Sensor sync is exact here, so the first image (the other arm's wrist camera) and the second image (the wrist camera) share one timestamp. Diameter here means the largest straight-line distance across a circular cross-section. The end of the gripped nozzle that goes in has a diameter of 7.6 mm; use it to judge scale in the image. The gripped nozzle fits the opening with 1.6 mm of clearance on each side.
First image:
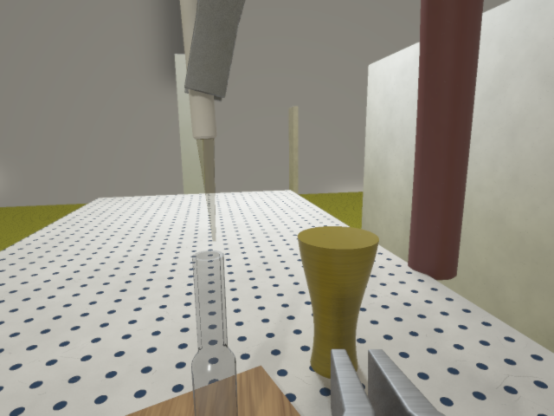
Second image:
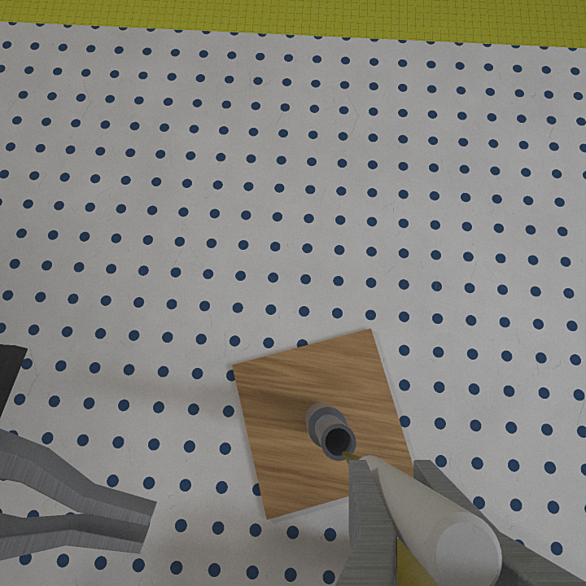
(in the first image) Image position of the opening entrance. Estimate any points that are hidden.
(208, 255)
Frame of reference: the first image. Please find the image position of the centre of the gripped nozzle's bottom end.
(214, 241)
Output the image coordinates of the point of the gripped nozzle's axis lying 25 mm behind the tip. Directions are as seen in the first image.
(209, 186)
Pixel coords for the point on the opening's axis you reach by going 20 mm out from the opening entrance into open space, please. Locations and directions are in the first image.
(205, 212)
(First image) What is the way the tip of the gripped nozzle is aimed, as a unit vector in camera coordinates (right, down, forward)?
[0.05, 0.98, 0.18]
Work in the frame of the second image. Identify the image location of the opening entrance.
(338, 442)
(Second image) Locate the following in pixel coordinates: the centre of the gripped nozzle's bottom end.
(344, 453)
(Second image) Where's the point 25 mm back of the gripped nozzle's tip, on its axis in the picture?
(356, 463)
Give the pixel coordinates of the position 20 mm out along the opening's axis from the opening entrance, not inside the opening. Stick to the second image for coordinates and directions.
(344, 450)
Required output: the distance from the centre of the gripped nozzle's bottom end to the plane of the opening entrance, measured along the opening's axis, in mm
6
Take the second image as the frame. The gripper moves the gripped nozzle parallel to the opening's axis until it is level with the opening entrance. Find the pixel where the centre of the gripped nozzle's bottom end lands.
(342, 450)
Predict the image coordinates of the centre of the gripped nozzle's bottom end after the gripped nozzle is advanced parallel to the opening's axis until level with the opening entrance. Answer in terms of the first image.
(214, 253)
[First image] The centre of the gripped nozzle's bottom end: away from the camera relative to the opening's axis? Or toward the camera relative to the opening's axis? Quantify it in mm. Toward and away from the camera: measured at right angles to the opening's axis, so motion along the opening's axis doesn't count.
2 mm away
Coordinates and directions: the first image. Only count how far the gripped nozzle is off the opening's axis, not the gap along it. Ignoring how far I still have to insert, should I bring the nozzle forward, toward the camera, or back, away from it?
I should bring it forward.
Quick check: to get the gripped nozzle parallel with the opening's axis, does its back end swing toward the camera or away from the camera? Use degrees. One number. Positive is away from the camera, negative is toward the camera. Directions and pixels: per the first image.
-2.0
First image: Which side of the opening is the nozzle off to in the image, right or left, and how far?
Right, 3 mm
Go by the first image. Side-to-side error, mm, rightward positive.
3 mm
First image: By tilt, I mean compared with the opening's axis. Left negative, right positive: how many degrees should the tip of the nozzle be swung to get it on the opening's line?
-2.2°
